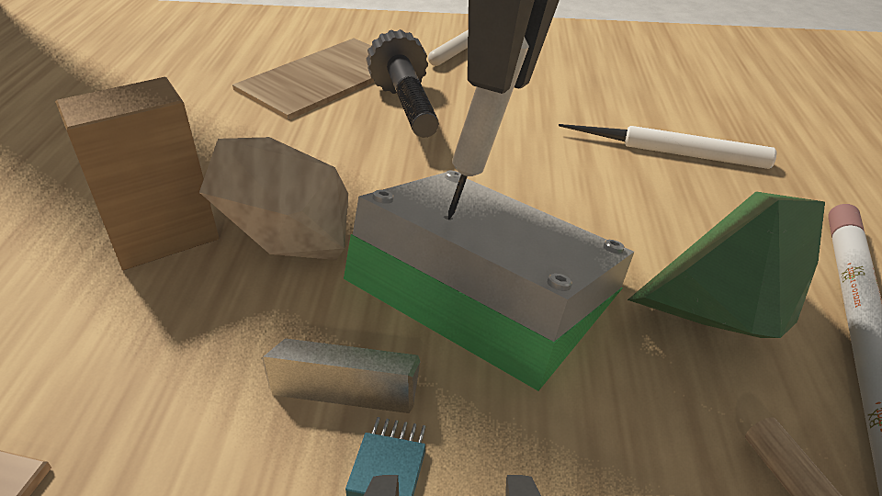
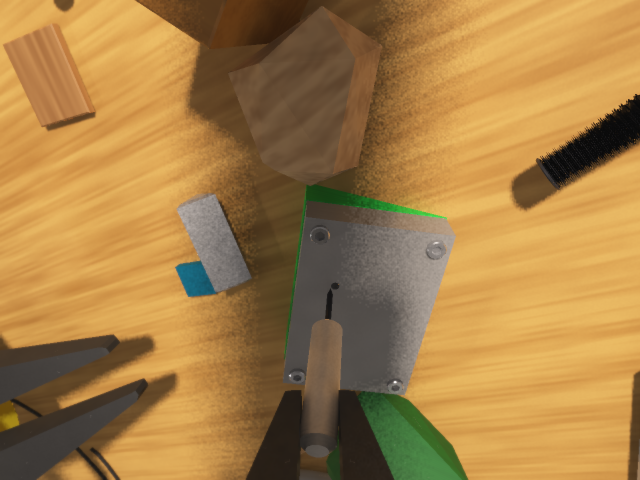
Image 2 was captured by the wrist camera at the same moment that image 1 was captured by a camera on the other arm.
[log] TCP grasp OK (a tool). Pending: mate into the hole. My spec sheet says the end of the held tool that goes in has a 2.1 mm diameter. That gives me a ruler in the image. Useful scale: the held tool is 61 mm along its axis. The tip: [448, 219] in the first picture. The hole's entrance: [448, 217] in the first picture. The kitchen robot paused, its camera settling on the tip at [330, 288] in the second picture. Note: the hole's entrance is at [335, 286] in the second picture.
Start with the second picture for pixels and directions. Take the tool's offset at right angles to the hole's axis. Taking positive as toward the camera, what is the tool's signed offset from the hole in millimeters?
-1.0 mm
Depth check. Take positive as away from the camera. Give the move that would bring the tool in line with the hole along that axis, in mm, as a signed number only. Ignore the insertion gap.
-1.0
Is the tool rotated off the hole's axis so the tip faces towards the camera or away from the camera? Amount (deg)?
towards, 8 degrees
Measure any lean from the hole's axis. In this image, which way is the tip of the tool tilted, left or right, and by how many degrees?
Right, 5 degrees
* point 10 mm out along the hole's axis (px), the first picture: [454, 188]
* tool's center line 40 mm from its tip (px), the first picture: [489, 103]
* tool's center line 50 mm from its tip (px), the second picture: [320, 413]
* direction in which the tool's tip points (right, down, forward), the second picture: [0.07, -0.59, 0.80]
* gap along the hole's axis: 0.2 mm
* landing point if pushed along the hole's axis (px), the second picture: [330, 288]
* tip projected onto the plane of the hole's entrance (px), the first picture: [448, 220]
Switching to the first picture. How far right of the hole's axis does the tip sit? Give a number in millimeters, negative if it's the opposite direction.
0.3
